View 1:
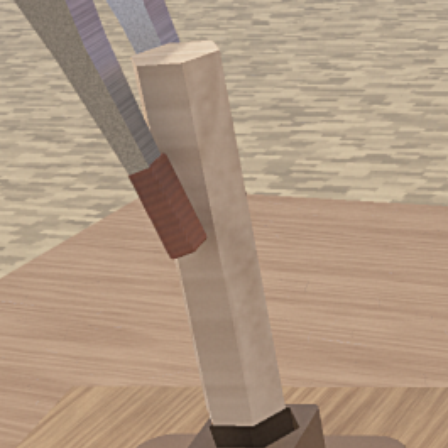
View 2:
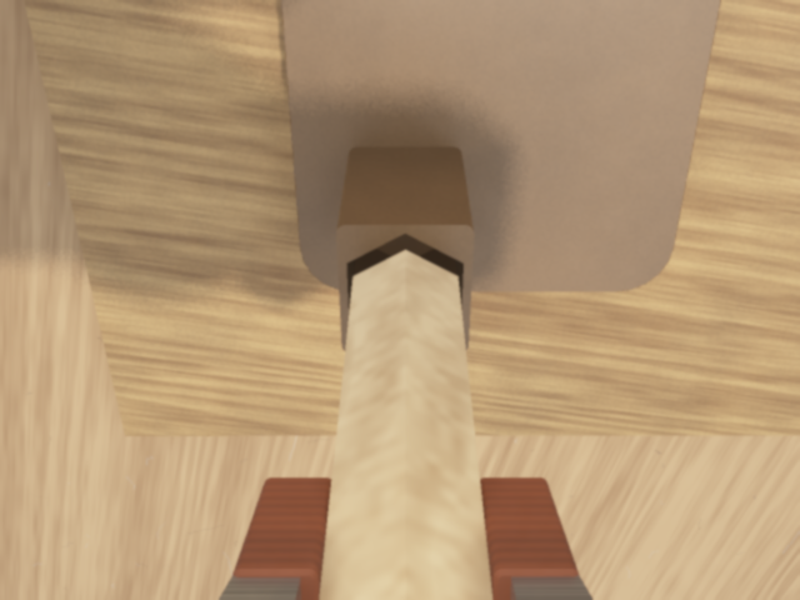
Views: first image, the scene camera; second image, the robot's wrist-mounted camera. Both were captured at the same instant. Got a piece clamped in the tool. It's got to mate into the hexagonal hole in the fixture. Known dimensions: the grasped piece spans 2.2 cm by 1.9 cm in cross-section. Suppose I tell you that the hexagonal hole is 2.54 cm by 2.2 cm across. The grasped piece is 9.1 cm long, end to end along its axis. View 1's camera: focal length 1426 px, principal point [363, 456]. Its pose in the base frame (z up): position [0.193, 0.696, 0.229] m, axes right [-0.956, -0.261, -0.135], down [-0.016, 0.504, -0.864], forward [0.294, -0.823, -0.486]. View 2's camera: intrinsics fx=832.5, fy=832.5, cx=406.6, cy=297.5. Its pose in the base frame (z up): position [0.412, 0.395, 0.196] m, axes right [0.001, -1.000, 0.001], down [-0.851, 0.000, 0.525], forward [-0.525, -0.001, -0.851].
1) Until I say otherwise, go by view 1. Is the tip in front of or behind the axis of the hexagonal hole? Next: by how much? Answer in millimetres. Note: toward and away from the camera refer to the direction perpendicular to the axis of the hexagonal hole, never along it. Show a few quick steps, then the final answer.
View 1: tip at [245, 407], hexagonal hole at [254, 427]
View 2: tip at [405, 302], hexagonal hole at [405, 292]
Let g be the gap along the axis, d the offset away from view 1's camera, and s the offset to the right in view 1
s ≈ -1.2 mm
In view 1 it looks 5.3 mm out along the axis: 0.89 g + 0.46 d = 5.3
In view 2 it looks 0.1 mm across the axis (right is positive): 0.91 d + 0.41 s = 0.1
Solving: g = 5.6 mm, d = 0.7 mm
Answer: 0.7 mm behind
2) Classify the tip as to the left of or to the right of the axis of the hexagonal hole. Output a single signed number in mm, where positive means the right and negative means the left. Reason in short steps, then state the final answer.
Tip at [245, 407], hexagonal hole at [254, 427]
Gap along the axis ≈ 5.7 mm
Pushed straight in, it lands at [249, 426]
Its miss has a component of 4.5 px to the left
Scale that way ≈ 3.86 px/mm
Offset = 4.5 / 3.86 = 1.2 mm
Answer: -1.2
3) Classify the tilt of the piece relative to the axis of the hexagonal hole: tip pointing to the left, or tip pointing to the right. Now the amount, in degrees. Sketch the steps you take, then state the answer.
Tip at [245, 407]
50 mm back along its center line: [209, 224]
If it were straight, that would be at [209, 224]
The difference has a component of 0.1 px to the left
At about 4.16 px/mm, that's 0.1 / 4.16 = 0.0 mm
Its rear end leans asin(0.0 / 50) = 0° that way
Answer: 0°
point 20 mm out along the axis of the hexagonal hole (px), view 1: [240, 358]
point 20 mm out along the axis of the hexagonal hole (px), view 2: [405, 353]
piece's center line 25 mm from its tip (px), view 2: [405, 385]
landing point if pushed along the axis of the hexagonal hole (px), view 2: [405, 286]
